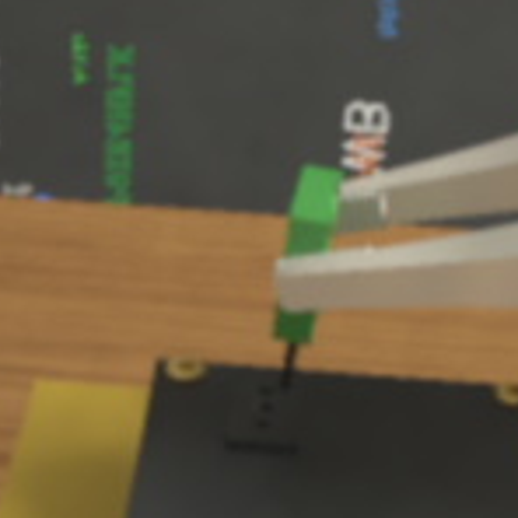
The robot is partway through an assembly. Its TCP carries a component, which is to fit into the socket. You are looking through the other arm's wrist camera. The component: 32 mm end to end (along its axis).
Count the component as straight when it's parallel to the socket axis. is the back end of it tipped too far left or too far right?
right
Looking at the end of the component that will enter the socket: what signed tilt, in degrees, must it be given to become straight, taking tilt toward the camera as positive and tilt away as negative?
4°
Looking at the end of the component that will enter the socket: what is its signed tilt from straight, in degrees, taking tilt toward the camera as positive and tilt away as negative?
-4°
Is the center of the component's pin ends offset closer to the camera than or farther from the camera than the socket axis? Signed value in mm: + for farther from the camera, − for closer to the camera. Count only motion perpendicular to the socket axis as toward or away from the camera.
-2.6
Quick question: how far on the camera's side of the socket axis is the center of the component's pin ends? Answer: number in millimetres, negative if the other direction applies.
2.6
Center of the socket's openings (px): [264, 406]
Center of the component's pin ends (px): [289, 369]
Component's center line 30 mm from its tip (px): [314, 204]
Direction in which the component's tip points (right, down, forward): [-0.10, 0.82, 0.56]
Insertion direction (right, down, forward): [-0.05, 0.87, 0.50]
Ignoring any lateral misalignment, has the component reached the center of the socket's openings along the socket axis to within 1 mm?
No
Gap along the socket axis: 8.8 mm
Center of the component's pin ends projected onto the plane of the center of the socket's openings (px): [285, 416]
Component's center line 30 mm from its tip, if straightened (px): [302, 197]
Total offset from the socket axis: 4.3 mm
